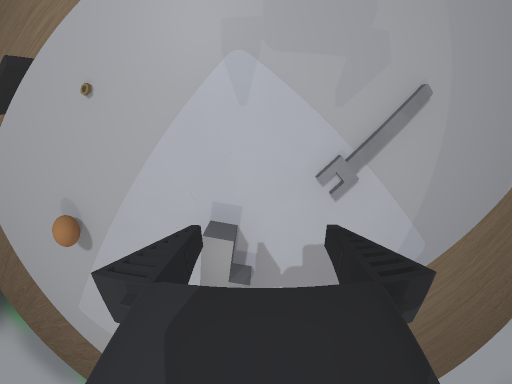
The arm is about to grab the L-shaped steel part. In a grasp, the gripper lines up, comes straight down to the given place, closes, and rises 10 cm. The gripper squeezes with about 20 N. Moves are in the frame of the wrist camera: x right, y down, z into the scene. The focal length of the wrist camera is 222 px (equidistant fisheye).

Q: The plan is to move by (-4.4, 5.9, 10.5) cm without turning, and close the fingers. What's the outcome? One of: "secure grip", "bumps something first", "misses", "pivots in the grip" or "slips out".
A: secure grip
